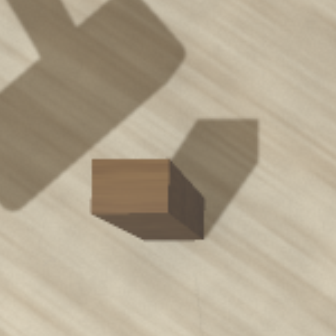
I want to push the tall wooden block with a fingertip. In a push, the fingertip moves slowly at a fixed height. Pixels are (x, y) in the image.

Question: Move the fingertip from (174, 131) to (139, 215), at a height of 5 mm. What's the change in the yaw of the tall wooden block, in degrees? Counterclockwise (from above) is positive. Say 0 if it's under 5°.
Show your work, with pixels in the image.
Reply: In the image, it goes mostly down.
The center of mass is at (155, 204). Projected to the push's height, it's at (172, 217).
The push's line passes left of the center of mass.
Pushing down, left of the center of mass, turns it counterclockwise.
Answer: 37
